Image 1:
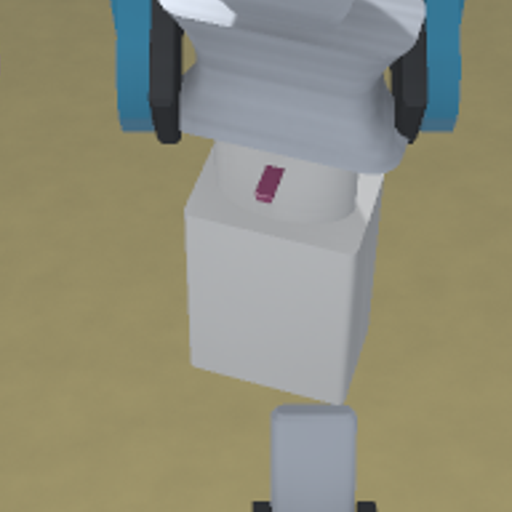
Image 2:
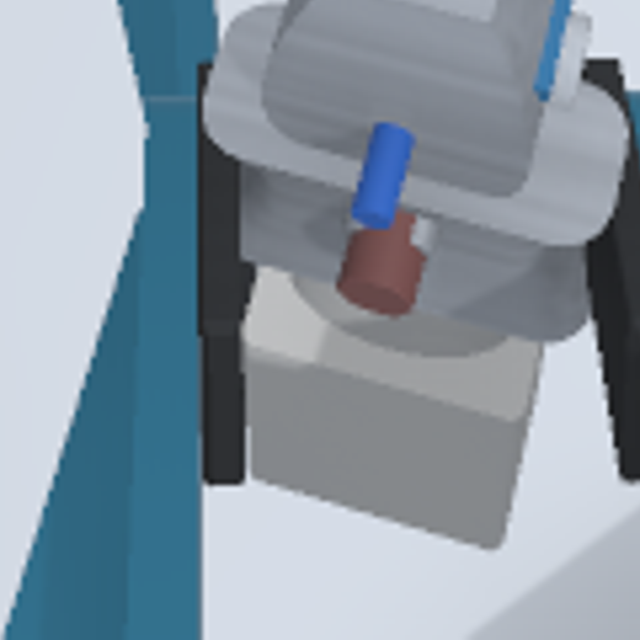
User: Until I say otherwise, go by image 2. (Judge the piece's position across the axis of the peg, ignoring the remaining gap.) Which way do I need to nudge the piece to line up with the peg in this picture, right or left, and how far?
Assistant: Left, 4 mm
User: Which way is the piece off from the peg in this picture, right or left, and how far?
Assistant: Right, 4 mm
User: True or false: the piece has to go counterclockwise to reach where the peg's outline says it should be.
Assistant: True.
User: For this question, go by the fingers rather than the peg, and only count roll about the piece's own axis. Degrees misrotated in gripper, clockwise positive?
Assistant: +17.1°
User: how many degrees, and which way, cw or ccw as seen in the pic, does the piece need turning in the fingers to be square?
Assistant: 17.1° ccw
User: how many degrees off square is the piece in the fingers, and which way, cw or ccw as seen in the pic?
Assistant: 17.1° cw
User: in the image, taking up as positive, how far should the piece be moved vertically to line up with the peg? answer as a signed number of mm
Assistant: -3 mm
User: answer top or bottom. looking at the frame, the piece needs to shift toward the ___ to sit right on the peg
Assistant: bottom
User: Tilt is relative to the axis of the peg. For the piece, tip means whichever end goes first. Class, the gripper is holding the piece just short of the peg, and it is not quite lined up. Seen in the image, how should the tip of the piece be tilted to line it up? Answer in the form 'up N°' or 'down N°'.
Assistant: up 31.3°
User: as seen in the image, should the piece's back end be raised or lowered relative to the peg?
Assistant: it should be lowered.
